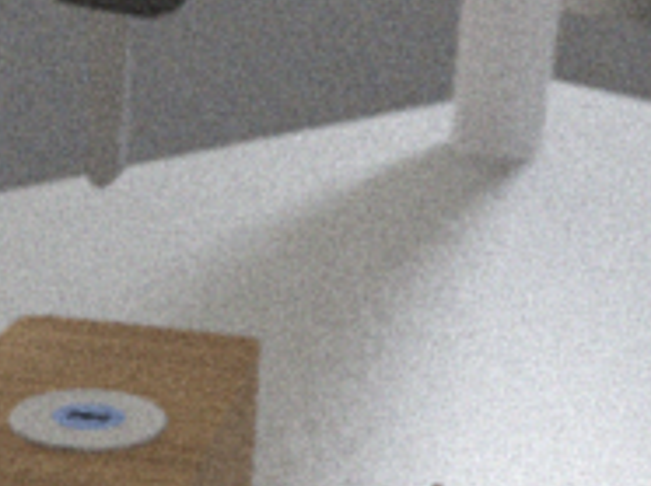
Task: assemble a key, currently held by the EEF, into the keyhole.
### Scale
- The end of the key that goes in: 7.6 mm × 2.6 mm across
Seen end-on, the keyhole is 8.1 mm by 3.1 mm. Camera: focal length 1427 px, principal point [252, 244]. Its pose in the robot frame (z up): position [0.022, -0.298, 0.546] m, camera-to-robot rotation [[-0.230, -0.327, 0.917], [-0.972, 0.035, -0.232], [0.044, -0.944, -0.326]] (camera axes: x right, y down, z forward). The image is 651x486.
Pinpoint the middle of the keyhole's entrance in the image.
[89, 416]

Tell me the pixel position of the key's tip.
[101, 185]

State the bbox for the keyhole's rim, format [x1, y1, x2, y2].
[65, 411, 112, 421]

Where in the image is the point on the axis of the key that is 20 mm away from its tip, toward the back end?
[108, 71]

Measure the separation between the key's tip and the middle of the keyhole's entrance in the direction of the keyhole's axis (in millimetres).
44.0

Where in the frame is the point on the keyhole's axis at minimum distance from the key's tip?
[96, 180]

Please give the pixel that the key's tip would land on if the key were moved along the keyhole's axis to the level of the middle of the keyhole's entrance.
[93, 425]

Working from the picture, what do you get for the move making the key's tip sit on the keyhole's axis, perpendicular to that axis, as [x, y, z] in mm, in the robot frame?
[4.6, 0.1, -0.4]

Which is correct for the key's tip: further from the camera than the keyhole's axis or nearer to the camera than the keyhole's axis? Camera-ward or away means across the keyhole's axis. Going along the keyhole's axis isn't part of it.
Nearer

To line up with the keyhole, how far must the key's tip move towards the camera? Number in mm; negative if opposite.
-4.6

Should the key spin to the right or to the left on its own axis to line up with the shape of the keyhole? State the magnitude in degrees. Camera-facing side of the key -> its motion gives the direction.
Can't tell exactly from this view: somewhere between 14° left and 24° right. A closer look or another angle would help.

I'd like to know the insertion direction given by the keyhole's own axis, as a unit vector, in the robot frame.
[-0.08, 0.03, -1.00]

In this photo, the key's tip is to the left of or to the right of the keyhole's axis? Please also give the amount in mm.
0.8 mm right

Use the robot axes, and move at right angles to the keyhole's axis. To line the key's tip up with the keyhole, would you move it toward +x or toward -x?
+x

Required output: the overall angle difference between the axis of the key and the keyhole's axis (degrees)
6
